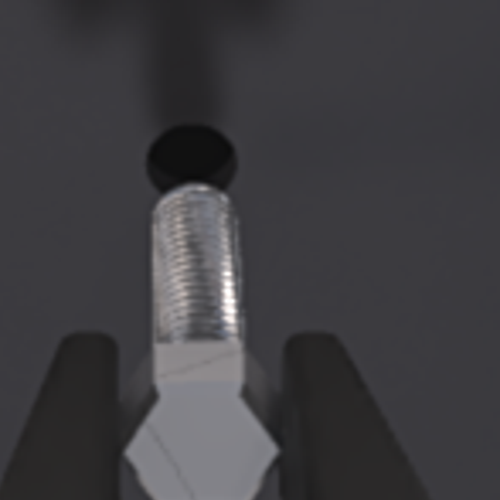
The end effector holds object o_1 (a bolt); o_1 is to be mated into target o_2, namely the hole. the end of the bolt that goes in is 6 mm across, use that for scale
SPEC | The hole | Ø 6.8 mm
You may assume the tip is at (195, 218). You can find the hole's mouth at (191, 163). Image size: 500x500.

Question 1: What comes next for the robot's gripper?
It's lined up and straight, so push it straight in.

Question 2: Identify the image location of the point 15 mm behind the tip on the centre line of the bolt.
(198, 354)

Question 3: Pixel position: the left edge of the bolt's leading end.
(154, 220)

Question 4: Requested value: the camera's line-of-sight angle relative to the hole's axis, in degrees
33

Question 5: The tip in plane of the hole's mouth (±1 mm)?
No

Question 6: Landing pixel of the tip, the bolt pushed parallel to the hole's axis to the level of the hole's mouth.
(191, 164)
